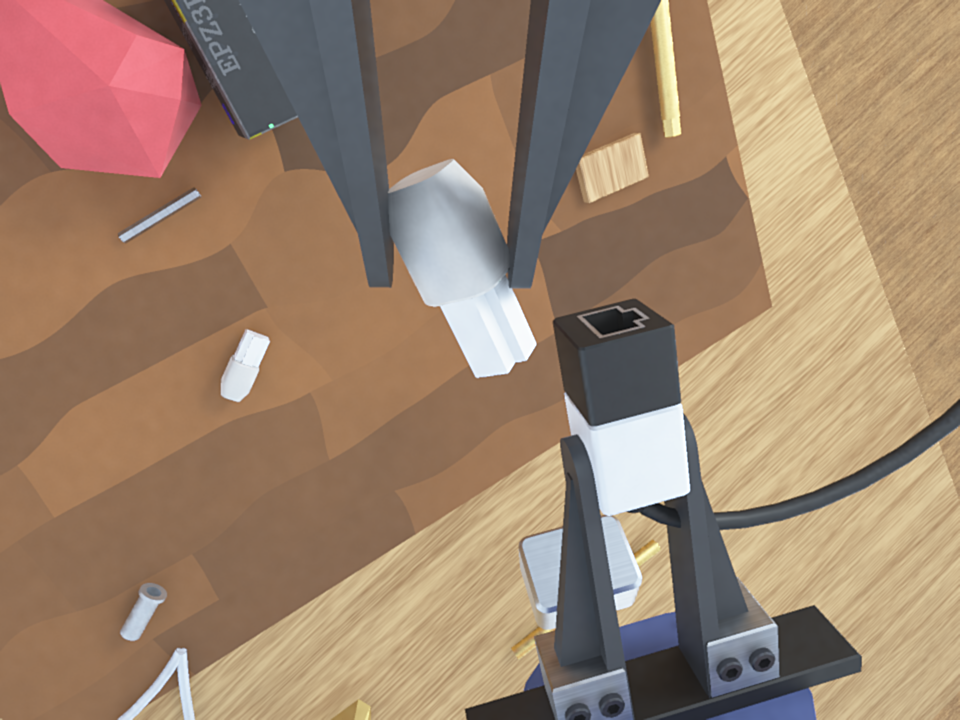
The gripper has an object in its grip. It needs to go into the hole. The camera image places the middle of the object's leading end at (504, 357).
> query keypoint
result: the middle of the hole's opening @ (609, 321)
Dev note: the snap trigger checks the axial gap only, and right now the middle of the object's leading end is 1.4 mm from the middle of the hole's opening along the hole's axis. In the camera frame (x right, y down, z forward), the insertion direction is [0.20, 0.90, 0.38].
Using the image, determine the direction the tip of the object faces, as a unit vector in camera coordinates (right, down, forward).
[0.40, 0.82, 0.41]

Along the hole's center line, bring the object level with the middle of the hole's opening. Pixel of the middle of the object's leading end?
(506, 364)

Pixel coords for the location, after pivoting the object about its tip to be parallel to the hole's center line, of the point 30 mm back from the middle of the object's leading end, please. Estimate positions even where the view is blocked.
(470, 187)

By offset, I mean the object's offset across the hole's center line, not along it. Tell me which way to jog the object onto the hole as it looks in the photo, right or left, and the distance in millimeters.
Right, 20 millimeters

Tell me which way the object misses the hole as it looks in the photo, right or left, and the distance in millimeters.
Left, 20 millimeters

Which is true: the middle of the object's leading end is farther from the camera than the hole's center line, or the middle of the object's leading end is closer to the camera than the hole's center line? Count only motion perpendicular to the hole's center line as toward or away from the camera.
closer

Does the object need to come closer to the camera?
No.

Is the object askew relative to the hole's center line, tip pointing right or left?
right

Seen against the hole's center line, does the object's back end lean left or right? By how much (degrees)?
left, 12 deg

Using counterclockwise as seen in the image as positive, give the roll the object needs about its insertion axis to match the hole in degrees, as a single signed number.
37

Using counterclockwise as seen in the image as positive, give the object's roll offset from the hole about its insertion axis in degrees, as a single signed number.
-37

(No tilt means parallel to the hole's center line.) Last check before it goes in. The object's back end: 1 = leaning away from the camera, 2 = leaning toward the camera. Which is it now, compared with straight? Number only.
2

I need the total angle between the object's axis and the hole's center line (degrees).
13 deg
